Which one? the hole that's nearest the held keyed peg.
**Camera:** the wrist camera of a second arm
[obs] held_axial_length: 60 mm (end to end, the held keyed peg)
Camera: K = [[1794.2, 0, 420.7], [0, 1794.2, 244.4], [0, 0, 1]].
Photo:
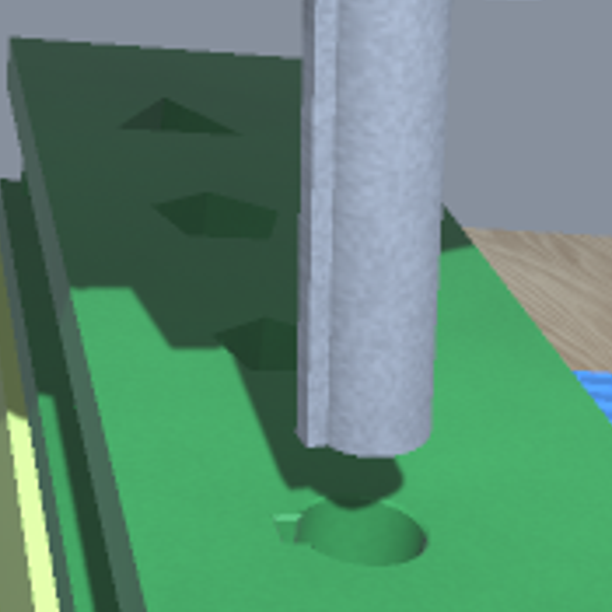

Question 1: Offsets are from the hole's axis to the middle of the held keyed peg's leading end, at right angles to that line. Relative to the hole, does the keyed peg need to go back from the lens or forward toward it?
Forward toward the lens, 2.1 mm.
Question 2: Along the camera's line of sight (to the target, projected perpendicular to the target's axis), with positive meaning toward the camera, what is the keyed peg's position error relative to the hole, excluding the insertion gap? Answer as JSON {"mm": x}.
{"mm": -2.1}
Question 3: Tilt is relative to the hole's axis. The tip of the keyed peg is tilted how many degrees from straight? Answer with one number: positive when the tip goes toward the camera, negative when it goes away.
-2°
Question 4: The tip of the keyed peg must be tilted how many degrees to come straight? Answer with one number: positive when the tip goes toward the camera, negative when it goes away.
+2°
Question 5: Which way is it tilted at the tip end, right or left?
right
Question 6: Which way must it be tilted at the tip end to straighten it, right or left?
left
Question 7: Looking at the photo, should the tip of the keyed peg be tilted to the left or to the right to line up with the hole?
To the left.
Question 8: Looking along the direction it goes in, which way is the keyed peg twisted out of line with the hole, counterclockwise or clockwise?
It's twisted 9° counterclockwise out of line.
